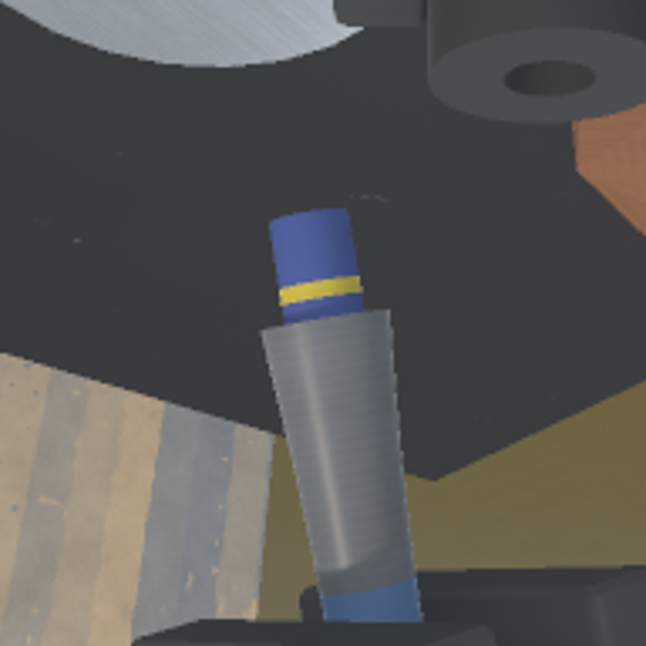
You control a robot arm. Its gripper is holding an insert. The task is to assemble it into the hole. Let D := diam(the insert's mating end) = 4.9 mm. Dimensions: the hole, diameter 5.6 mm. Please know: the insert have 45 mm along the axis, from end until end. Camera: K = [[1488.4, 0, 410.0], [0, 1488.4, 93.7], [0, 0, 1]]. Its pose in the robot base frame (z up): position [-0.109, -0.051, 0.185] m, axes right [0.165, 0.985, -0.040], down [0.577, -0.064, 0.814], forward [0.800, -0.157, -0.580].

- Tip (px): (308, 215)
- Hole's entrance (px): (549, 79)
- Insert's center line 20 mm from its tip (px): (362, 549)
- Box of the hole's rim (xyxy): [503, 60, 596, 96]
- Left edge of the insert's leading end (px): (269, 222)
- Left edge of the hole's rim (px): (503, 79)
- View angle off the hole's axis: 67°
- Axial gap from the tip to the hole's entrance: 7.0 mm
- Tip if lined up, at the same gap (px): (553, 190)
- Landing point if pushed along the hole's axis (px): (311, 108)
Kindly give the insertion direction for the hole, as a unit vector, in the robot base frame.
[-0.23, 0.00, -0.97]
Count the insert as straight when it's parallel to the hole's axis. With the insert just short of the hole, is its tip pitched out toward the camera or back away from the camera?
Out toward the camera
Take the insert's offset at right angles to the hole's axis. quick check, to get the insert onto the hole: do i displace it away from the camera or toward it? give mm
toward the camera, 4.6 mm
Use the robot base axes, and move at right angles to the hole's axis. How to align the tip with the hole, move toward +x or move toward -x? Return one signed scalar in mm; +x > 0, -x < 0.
-2.2
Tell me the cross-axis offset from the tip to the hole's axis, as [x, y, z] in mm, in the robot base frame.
[-2.2, 15.2, 0.5]
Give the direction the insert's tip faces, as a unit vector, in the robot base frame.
[-0.45, -0.13, -0.88]
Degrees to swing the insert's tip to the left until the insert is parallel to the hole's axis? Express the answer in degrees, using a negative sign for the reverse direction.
-10
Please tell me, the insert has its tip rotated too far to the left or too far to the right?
Too far to the left.
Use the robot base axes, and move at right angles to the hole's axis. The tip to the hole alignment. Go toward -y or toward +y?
+y
